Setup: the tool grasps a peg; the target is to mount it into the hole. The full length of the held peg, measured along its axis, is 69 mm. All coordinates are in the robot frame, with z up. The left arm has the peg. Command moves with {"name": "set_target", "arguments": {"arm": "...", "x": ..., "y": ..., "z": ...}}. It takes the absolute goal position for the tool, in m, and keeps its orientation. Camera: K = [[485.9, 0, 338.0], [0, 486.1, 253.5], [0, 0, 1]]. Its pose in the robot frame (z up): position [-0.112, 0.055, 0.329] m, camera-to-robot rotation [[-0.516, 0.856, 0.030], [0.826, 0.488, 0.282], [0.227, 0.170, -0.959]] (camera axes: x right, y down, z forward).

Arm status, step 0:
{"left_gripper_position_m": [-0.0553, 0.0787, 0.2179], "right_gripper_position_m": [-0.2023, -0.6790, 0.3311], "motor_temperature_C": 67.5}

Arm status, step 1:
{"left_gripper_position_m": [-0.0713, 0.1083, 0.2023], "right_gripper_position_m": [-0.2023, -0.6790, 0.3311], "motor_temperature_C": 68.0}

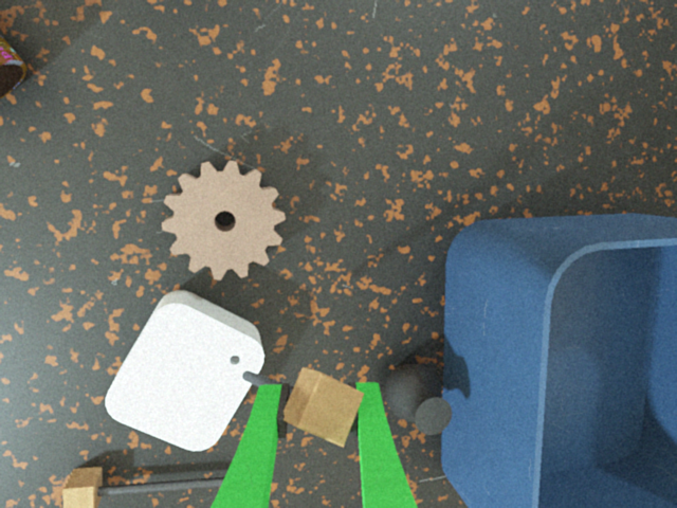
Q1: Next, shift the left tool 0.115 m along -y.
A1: {"name": "set_target", "arguments": {"arm": "left", "x": -0.0713, "y": -0.0067, "z": 0.2023}}
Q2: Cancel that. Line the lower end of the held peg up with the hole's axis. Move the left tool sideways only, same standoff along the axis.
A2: {"name": "set_target", "arguments": {"arm": "left", "x": -0.0684, "y": 0.1054, "z": 0.2023}}
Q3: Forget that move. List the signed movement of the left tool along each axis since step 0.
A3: [-0.0160, 0.0296, -0.0156]
